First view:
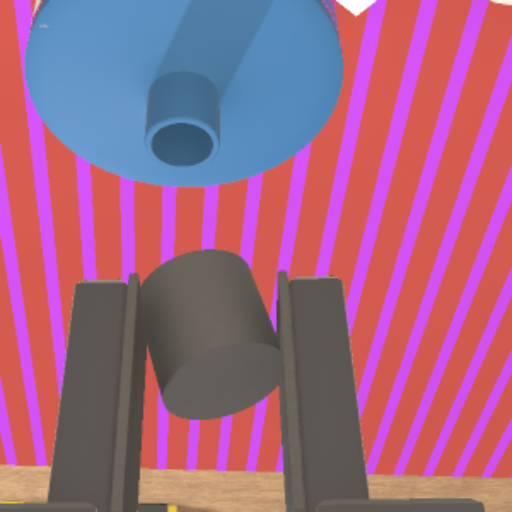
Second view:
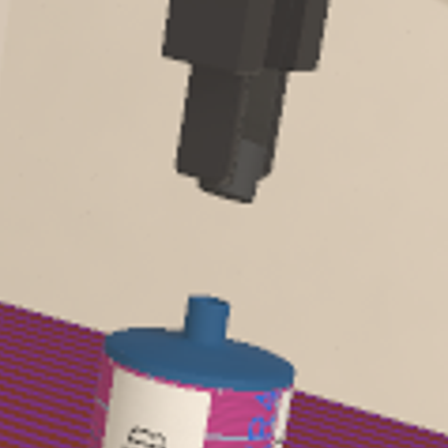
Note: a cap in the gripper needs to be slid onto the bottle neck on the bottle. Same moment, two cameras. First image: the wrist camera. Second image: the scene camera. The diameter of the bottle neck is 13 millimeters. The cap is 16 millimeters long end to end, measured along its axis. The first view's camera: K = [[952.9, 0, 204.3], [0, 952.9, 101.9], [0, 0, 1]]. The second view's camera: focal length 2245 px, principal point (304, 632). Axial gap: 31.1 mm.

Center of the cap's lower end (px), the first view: (193, 288)
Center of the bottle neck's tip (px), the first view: (182, 145)
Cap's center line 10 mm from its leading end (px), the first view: (212, 344)
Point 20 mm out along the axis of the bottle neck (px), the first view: (179, 237)
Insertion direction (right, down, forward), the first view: [0.00, -0.68, 0.73]
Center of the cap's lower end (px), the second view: (224, 195)
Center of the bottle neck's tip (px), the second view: (209, 300)
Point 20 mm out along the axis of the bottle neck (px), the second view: (220, 234)
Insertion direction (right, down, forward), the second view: [-0.18, 0.93, 0.32]
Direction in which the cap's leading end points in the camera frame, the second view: [-0.27, 0.96, 0.06]
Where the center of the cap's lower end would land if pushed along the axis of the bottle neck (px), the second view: (207, 297)
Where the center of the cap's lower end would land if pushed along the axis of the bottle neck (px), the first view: (196, 136)
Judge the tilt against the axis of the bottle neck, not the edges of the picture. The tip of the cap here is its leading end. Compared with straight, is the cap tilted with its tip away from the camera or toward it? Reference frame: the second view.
It's tilted with its tip toward the camera.
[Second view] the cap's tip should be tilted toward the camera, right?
no
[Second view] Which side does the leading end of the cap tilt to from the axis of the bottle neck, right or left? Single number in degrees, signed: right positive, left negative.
-6
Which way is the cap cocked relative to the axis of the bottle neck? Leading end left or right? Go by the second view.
Left
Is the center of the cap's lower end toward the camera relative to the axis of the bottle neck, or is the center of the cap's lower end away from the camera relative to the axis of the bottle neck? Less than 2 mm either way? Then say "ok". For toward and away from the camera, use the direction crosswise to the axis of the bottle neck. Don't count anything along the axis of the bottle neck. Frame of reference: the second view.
Away
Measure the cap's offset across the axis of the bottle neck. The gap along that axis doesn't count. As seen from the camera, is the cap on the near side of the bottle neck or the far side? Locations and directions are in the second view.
far
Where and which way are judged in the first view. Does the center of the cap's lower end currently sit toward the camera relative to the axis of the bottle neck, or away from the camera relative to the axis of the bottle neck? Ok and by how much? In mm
2 mm toward
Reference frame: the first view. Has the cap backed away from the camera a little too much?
No
